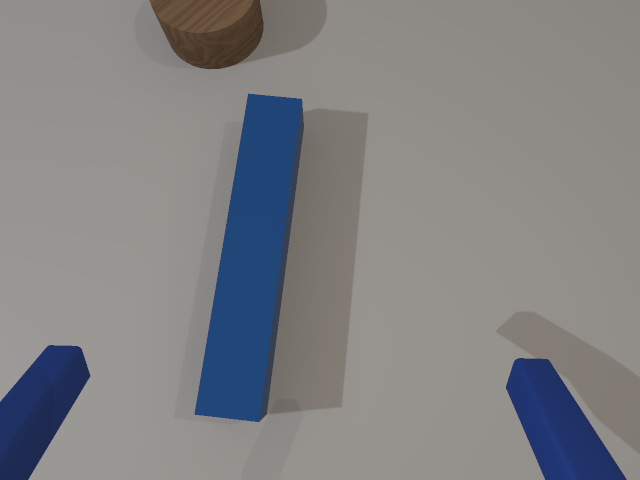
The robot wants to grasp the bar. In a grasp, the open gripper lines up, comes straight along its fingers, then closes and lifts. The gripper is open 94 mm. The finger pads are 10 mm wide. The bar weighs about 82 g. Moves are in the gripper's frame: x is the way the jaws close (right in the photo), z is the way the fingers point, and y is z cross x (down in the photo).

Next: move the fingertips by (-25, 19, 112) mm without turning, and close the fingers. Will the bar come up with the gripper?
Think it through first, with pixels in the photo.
Open fingertips: (154, 211) and (360, 216)
Their height above the table: 14 mm
Way in: clear.
The fingers overlap it by 22 mm from their tips.
Width at the pads: 26 mm
Once gripped, the pads press on it head-on.
Weight: about 82 g
Center of mass: (257, 249)
The pads can hold that.
Answer: Yes

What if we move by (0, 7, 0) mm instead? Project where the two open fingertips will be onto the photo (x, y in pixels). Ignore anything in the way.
(93, 383) and (503, 395)

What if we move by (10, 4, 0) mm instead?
(132, 377) and (547, 388)

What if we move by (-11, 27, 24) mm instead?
(109, 368) and (424, 377)

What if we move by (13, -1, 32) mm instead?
(184, 277) and (519, 285)
